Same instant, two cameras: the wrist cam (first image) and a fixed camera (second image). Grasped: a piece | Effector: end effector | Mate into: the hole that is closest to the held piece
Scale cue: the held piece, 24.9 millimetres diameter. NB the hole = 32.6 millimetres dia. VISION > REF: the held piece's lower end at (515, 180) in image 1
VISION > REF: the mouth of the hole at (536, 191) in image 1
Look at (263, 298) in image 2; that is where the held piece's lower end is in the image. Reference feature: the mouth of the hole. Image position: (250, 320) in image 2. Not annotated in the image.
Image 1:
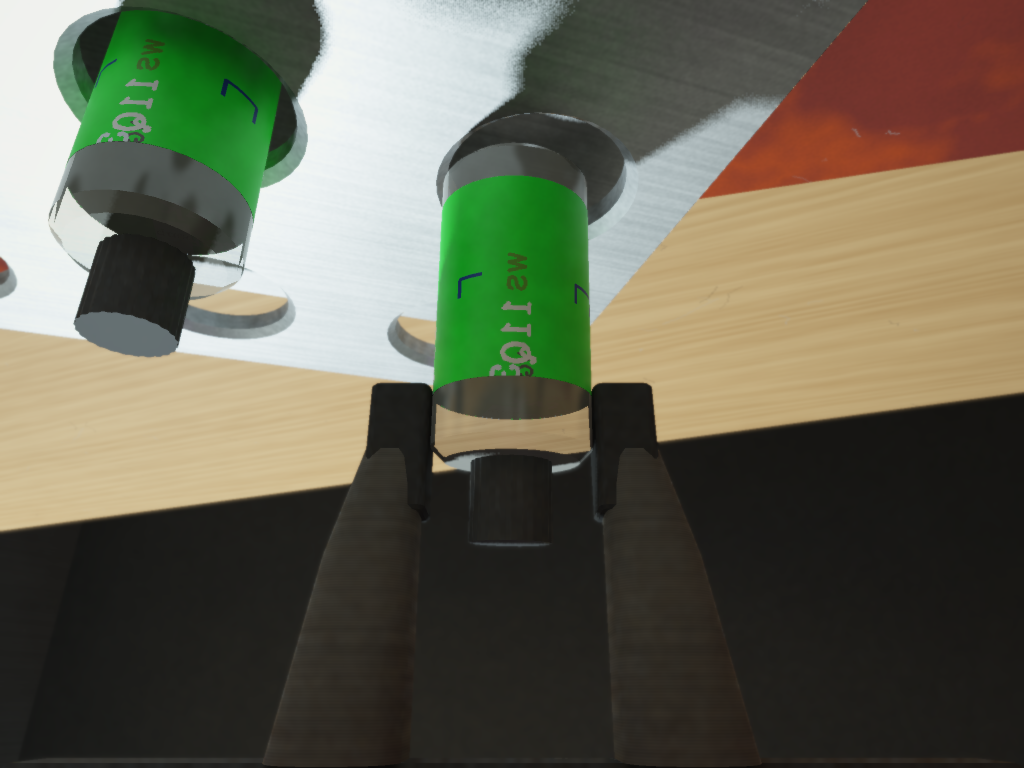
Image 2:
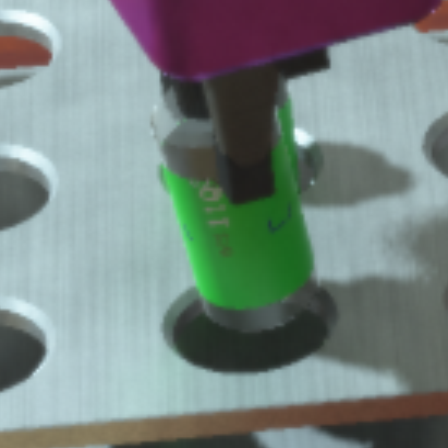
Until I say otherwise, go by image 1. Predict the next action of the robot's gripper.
Swing the piece's tail end 7.6 degrees toward the camera, pivoting on its leading end. Shift the piece 4 mm right and 5 mm away from the camera. Then slide it straight in.
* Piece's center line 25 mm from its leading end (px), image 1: (513, 312)
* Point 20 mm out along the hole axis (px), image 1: (538, 284)
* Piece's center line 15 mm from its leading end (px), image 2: (247, 241)
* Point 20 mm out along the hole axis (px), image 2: (241, 240)
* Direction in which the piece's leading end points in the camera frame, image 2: [0.18, 0.74, 0.64]
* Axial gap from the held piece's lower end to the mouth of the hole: 2 mm
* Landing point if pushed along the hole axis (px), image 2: (264, 304)
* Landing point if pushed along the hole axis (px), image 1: (515, 173)
